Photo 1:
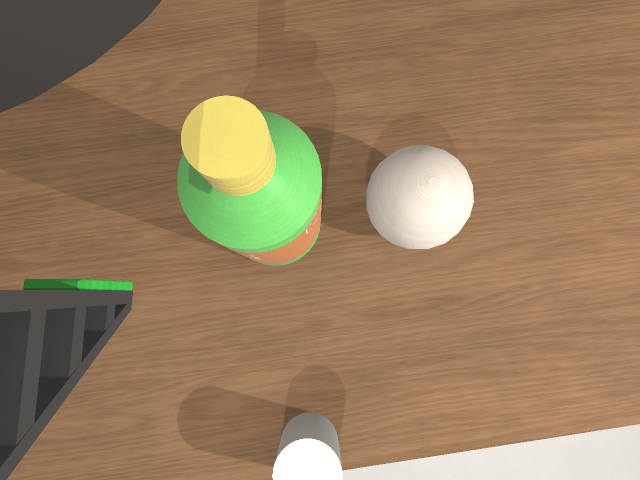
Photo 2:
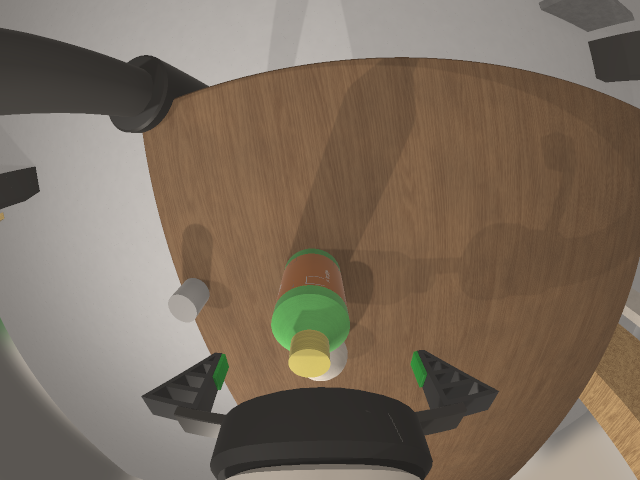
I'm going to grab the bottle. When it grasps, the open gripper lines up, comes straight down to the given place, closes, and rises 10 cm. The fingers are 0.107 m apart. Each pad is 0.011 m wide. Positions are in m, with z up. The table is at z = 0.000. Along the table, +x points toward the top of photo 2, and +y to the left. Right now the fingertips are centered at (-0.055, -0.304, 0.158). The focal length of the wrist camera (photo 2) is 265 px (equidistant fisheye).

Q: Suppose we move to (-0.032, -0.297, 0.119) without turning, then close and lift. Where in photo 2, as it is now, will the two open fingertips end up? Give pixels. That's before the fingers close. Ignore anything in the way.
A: (227, 293) and (390, 292)

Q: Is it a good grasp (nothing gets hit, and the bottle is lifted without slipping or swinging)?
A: No

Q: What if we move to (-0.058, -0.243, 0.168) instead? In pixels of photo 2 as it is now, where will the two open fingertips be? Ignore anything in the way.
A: (137, 361) and (306, 380)

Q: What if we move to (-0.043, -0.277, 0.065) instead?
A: (226, 272) and (349, 272)

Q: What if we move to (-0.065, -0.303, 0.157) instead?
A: (229, 370) and (406, 368)

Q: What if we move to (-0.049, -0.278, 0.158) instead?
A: (186, 347) and (370, 353)
